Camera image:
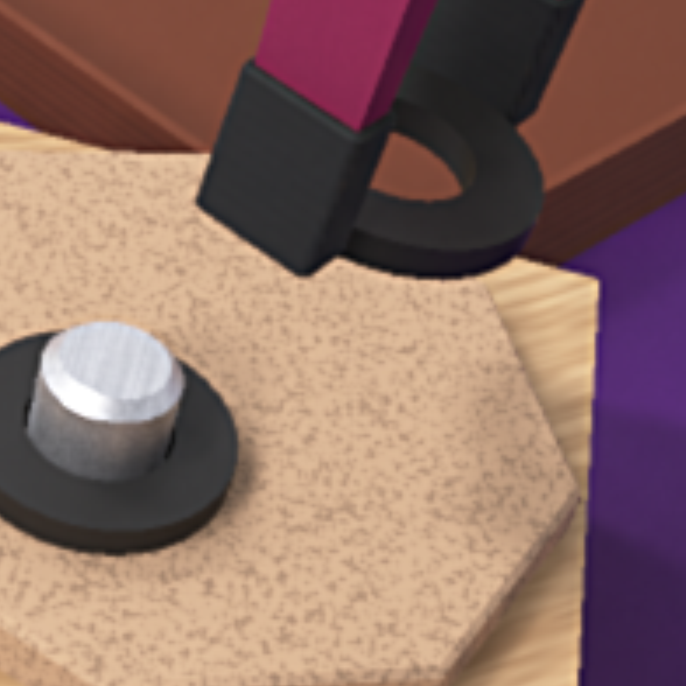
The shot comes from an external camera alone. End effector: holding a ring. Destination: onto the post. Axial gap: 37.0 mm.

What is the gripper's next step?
Tilt the ring's back end 4° to the left, pivoting on its leading end. Shift the ring 23.9 mm to the left and 1.3 mm further from the camera. Then guide it straight on.
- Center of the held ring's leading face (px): [382, 177]
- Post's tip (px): [115, 360]
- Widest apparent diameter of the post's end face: 113 px
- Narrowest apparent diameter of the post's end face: 75 px
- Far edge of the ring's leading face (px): [398, 94]
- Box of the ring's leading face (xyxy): [232, 81, 530, 282]
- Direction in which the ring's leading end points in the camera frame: [-0.28, 0.79, 0.54]
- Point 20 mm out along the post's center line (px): [146, 231]
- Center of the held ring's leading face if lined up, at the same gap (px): [174, 113]
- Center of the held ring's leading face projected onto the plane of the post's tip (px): [308, 420]
